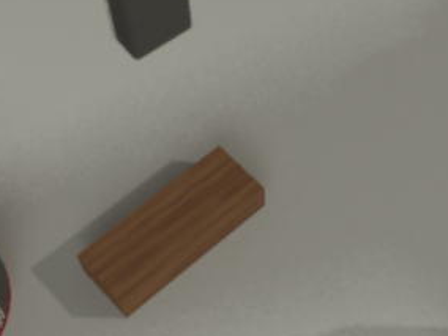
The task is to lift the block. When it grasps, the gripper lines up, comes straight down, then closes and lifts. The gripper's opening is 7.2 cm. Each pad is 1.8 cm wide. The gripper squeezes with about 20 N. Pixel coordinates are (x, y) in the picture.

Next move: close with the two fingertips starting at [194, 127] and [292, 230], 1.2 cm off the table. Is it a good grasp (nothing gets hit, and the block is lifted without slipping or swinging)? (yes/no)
yes
